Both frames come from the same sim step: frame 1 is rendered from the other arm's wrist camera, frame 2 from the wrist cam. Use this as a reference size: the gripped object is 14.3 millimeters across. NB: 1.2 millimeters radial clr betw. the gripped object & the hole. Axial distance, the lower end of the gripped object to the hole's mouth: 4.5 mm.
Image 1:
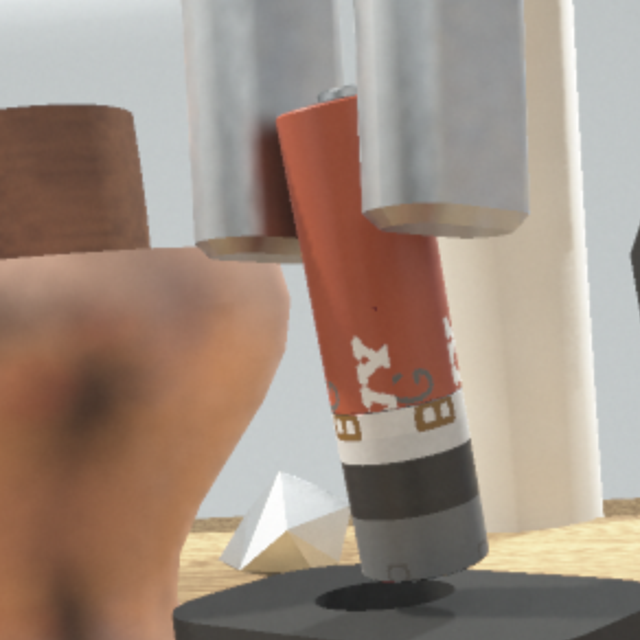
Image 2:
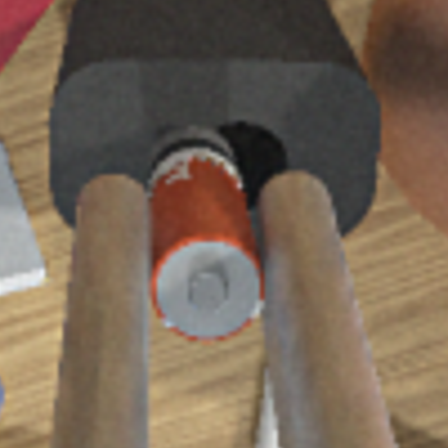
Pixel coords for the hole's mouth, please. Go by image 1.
(384, 594)

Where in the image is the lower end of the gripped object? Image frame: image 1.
(425, 563)

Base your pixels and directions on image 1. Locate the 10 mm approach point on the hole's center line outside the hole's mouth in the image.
(376, 510)

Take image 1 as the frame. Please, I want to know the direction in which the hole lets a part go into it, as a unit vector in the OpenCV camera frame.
[0.11, 0.98, 0.16]

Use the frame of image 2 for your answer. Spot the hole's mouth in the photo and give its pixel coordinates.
(239, 167)

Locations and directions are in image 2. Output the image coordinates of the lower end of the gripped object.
(191, 167)

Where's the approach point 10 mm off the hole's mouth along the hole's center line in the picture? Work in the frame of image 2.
(244, 192)

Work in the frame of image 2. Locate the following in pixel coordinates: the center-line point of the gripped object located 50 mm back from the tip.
(208, 290)

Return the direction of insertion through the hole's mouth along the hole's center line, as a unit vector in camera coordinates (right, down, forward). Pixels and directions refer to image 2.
[-0.02, -0.35, 0.94]

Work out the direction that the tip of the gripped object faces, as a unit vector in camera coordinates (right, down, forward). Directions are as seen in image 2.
[-0.03, -0.24, 0.97]

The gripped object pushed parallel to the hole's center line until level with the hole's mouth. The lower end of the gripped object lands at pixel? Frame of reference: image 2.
(190, 156)

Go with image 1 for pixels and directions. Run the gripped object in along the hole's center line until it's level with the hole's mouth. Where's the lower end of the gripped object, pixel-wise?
(429, 603)

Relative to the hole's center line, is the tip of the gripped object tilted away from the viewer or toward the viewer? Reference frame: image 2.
away

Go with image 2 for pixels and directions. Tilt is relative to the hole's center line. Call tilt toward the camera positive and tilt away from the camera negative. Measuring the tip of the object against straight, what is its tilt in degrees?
-7°

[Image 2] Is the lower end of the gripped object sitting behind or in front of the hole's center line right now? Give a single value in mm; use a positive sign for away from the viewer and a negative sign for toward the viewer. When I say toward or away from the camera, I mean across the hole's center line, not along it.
-3.2

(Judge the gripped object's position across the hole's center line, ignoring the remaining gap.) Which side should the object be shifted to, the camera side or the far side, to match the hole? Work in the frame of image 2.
The far side, 3.2 mm.
